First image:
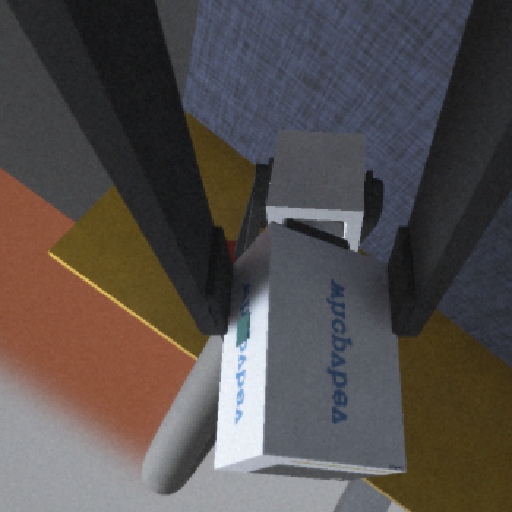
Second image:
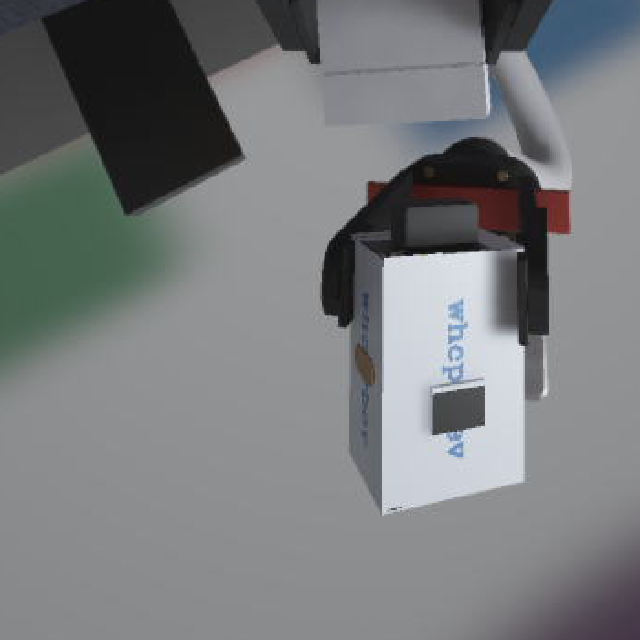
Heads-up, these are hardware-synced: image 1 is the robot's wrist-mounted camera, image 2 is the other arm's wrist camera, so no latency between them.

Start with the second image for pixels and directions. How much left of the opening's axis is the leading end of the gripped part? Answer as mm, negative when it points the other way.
-3.8
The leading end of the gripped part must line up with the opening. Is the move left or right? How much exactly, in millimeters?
3.8 mm left
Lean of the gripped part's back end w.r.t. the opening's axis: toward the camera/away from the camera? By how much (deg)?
5° toward
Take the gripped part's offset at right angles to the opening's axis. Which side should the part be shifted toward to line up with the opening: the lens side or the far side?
the lens side
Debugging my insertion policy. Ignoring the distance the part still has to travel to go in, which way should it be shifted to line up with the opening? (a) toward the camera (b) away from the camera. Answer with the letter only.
a
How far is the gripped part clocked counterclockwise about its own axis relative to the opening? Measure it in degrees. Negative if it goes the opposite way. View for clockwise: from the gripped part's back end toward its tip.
-32
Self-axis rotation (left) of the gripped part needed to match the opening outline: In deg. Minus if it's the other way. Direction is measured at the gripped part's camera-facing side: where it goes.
+32
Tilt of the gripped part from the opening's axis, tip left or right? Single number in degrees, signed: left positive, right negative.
-5
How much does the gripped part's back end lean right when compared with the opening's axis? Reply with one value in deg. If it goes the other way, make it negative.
-5
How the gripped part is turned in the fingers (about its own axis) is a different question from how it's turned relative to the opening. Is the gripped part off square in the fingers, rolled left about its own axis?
No
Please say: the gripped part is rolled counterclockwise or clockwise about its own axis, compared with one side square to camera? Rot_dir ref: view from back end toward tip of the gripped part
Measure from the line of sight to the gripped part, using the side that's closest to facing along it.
Clockwise
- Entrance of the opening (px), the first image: [314, 230]
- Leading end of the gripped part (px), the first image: [309, 237]
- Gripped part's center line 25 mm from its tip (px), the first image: [309, 314]
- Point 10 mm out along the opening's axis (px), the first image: [312, 252]
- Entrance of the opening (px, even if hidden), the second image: [412, 115]
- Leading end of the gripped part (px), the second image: [434, 202]
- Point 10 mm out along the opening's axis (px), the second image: [416, 160]
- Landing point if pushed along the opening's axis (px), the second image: [427, 103]
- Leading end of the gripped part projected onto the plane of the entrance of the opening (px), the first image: [316, 174]
